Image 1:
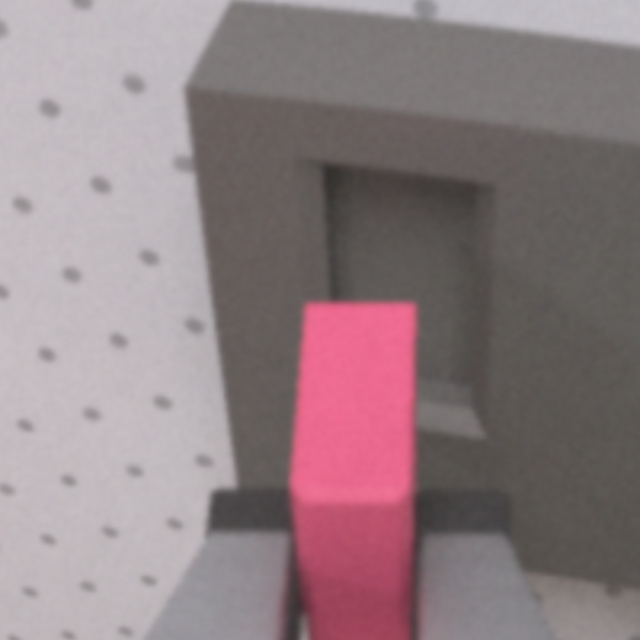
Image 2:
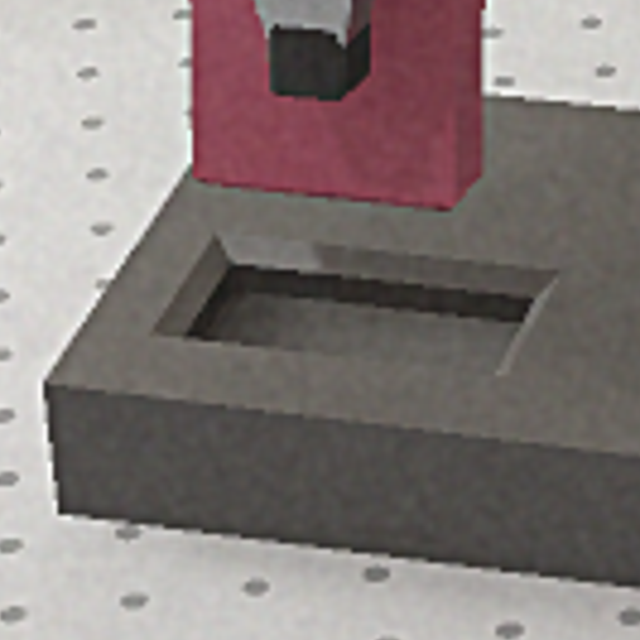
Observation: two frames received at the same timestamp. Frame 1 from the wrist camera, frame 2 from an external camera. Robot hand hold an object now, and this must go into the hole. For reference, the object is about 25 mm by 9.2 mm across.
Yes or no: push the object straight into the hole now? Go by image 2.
No. Tilt the object's rear end 4 degrees left and 11 degrees toward the camera, pivoting on its leading end. Then guide it straight in.
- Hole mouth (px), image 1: (396, 307)
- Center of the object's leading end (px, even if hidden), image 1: (365, 395)
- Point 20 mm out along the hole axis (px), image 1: (347, 461)
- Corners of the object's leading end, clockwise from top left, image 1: (318, 304), (403, 304), (406, 477), (330, 476)
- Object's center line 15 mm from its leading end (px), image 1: (358, 525)
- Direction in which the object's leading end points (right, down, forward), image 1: [0.01, -0.80, 0.60]
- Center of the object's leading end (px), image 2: (338, 185)
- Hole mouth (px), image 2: (357, 302)
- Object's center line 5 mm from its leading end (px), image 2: (338, 133)
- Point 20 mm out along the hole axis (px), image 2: (342, 115)
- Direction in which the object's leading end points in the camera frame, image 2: [-0.02, 0.93, 0.36]
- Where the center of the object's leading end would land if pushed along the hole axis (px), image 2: (348, 301)
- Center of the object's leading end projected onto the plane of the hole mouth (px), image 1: (395, 300)
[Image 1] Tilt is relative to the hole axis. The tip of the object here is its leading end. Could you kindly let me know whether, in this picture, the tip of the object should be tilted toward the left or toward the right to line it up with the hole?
The tip should be tilted toward the right.
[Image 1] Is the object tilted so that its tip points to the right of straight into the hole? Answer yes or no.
no
